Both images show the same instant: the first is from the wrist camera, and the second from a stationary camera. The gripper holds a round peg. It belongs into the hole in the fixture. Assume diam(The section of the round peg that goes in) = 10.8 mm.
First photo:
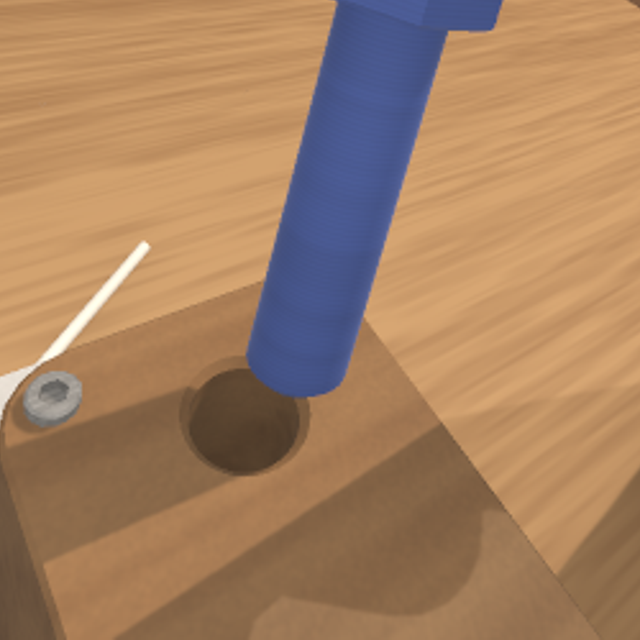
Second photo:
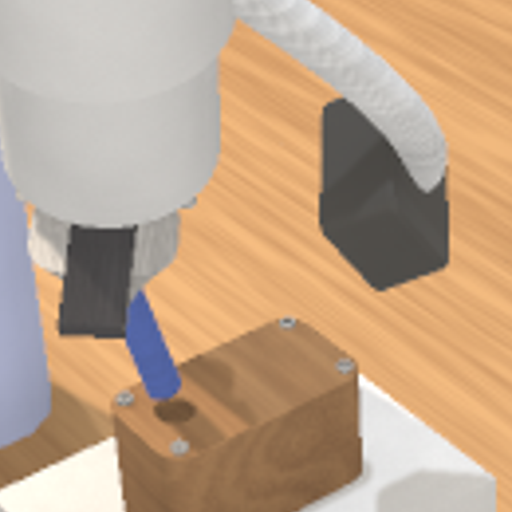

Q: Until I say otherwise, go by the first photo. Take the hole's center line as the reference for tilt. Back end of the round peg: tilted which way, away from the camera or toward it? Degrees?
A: Away from the camera, 14°
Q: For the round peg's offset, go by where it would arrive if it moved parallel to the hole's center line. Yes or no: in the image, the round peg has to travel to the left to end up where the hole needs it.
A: Yes
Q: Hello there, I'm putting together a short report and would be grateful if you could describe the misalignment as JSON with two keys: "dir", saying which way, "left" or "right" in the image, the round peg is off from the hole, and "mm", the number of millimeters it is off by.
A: {"dir": "right", "mm": 3}
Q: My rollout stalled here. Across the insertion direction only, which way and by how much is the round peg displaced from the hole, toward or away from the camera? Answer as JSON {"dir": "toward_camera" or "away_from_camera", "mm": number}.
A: {"dir": "away_from_camera", "mm": 3}
